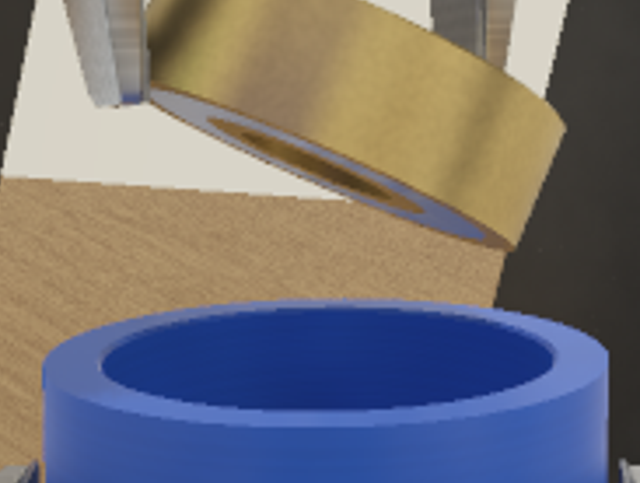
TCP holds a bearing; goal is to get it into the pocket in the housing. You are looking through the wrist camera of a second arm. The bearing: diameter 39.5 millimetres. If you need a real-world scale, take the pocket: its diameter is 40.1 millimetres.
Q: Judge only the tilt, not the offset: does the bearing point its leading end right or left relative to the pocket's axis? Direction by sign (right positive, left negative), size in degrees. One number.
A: -23

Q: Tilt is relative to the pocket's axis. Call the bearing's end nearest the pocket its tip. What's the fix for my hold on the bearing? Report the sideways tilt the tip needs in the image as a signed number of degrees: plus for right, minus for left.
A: 23°

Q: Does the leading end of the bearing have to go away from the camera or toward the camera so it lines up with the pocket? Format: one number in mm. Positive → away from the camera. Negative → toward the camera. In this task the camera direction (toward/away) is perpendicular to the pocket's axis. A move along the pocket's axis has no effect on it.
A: -5.7

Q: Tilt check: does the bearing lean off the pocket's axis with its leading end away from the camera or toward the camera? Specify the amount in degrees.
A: toward, 12°

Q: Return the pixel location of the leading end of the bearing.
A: [316, 166]

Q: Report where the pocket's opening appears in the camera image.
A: [331, 352]

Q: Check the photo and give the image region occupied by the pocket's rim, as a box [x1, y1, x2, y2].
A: [102, 308, 553, 409]

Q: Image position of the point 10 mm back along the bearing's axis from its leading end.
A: [359, 68]

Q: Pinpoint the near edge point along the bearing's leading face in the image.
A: [335, 150]

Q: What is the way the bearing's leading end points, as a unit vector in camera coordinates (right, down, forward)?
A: [-0.38, 0.92, -0.12]

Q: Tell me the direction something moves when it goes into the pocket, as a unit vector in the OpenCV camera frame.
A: [-0.01, 0.99, 0.13]

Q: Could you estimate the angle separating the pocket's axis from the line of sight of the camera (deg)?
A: 77°

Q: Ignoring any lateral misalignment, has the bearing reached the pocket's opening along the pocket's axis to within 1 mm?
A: no

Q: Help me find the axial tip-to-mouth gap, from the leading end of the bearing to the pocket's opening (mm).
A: 16.1 mm

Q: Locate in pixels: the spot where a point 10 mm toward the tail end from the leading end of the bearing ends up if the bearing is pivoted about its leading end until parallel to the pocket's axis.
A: [316, 57]
